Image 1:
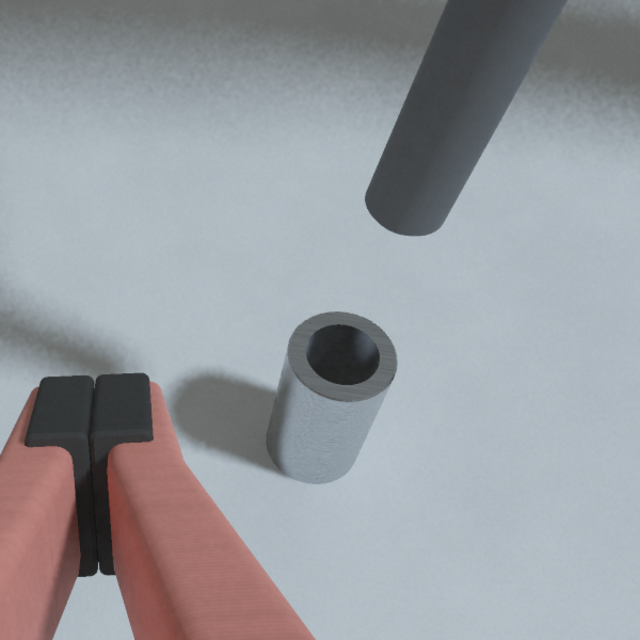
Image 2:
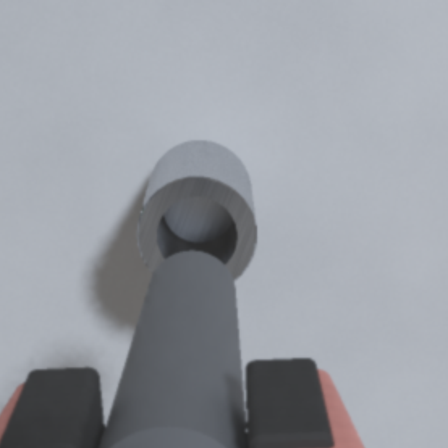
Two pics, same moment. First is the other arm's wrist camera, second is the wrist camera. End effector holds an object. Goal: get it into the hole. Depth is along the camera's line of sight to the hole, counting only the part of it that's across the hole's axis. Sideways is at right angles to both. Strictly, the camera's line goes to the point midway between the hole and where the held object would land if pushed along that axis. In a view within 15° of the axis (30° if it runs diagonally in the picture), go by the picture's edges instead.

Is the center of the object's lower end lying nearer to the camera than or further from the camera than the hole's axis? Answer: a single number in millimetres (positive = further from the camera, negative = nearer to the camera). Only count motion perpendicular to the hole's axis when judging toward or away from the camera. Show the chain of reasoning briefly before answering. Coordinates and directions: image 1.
Image 1: tip at (401, 213), hole at (342, 354)
Image 2: tip at (192, 292), hole at (197, 236)
Let g be the gap along the axis, d the offset away from image 1's camera, and s the offset to the right in image 1
s ≈ 1.6 mm
In image 1 it looks 27.7 mm out along the axis: 0.6 g + 0.8 d - 0.01 s = 27.7
In image 2 it looks -0.2 mm across the axis (right is positive): -0.87 d + 0.49 s = -0.2
Solving: g = 44.7 mm, d = 1.1 mm
Answer: 1.1
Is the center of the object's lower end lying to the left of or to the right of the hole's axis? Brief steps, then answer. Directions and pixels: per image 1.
Tip at (401, 213), hole at (342, 354)
Gap along the axis ≈ 44.9 mm
Pushed straight in, it lands at (351, 352)
Its miss has a component of 7.3 px to the right
Scale that way ≈ 4.41 px/mm
Offset = 7.3 / 4.41 = 1.7 mm
Answer: Right
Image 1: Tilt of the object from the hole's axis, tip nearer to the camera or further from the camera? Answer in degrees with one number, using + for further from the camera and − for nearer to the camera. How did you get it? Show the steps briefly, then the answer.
If it were straight, the object would be seen about 47° from end-on
It's seen about 50° from end-on
Its tail end leans 50 - 47 = 3° further from the camera, so its tip points nearer to the camera
Answer: -3
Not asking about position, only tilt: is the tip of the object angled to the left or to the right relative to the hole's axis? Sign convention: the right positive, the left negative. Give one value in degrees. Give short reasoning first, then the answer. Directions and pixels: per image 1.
Tip at (401, 213)
30 mm back along its center line: (471, 70)
If it were straight, that would be at (453, 71)
The difference has a component of 17.3 px to the right
At about 6.74 px/mm, that's 17.3 / 6.74 = 2.6 mm
Its tail end leans asin(2.6 / 30) = 5° that way, so its tip points to the left
Answer: -5
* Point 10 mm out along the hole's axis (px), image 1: (351, 328)
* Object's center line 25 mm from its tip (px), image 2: (188, 326)
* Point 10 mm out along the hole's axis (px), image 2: (196, 249)
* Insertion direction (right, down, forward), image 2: [-0.03, -0.40, 0.91]
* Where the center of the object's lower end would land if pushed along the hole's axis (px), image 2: (196, 227)
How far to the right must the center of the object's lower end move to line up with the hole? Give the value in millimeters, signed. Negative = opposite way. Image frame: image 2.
0.0
